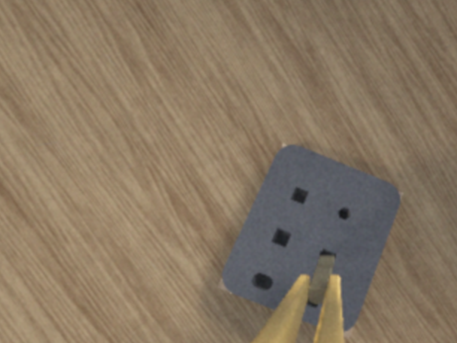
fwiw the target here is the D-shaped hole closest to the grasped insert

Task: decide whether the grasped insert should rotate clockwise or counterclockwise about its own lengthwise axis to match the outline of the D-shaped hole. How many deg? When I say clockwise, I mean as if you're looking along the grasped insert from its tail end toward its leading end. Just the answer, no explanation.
clockwise, 22 degrees
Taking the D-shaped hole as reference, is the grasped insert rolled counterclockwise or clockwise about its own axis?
counterclockwise
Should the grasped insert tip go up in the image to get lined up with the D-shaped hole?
yes
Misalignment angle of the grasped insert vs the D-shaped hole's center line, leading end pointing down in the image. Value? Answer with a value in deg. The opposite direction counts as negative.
-20
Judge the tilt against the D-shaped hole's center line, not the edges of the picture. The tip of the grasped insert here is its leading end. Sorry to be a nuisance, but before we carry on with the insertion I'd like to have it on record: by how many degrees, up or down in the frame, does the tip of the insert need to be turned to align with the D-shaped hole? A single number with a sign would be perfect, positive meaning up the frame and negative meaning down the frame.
-20°
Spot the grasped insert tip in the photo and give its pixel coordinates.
(326,259)
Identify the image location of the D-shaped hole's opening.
(327,255)
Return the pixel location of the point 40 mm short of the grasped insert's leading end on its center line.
(319,287)
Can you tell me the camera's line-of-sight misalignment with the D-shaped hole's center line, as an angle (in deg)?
3 degrees
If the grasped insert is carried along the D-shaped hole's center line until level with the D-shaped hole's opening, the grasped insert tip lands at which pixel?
(325,260)
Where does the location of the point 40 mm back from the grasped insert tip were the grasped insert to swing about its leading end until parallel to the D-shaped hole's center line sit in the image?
(329,257)
